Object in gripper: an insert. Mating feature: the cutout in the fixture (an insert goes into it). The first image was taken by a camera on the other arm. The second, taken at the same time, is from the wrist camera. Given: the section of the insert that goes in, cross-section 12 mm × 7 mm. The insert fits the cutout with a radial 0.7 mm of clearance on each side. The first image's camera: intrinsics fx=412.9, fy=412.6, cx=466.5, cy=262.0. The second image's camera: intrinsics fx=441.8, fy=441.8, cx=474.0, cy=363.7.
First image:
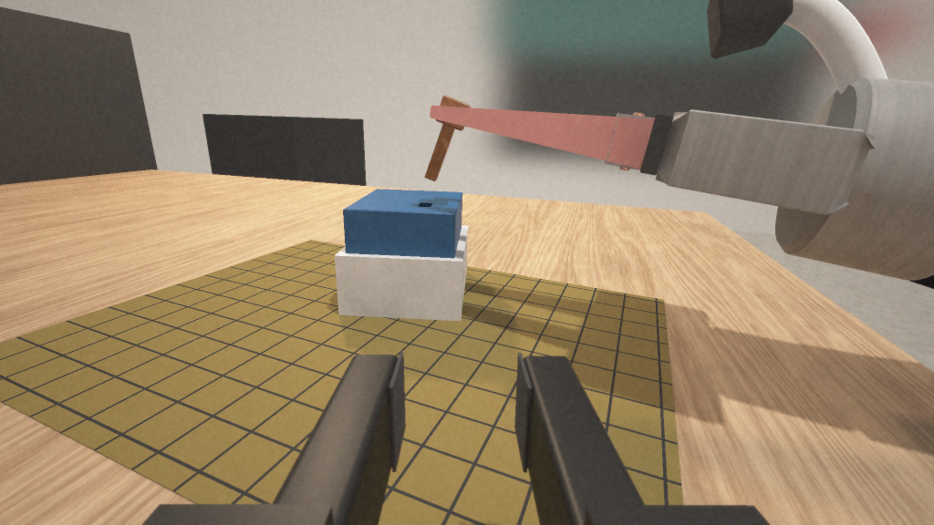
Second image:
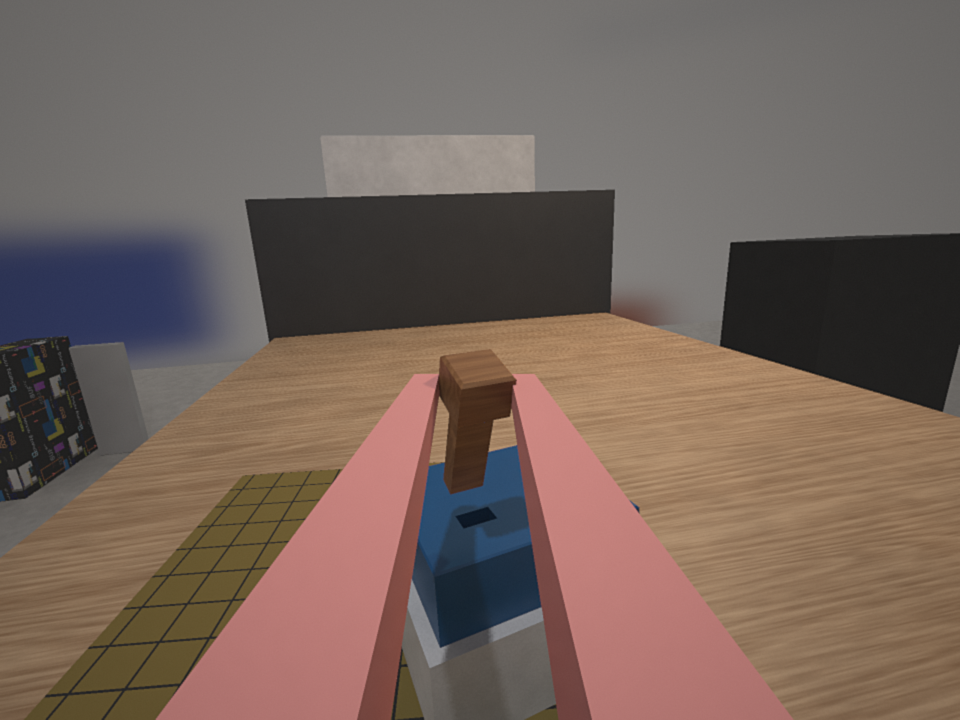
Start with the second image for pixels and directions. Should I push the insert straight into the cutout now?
No. Tilt the insert's back end 8° left and 18° away from the camera, pivoting on its tip. Shift the insert 4 mm right and 6 mm away from the camera. Then guide it straight in.
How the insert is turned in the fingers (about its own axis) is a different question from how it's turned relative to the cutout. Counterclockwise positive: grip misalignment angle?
+23°
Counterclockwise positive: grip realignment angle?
-23°
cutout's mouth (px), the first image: (425, 204)
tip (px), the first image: (430, 178)
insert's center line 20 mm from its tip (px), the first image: (441, 147)
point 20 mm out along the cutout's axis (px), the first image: (425, 173)
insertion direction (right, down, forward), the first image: [-0.03, 0.95, 0.32]
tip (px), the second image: (462, 483)
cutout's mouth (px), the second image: (476, 517)
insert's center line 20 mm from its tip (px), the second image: (468, 440)
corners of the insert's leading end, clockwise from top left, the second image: (443, 480), (474, 472), (482, 486), (450, 495)
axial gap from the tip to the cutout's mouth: 18 mm
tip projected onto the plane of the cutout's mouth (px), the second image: (465, 528)
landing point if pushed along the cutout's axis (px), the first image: (430, 206)
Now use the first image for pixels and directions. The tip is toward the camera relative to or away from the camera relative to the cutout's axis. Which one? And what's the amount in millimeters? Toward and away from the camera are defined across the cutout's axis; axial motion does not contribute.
toward, 6 mm
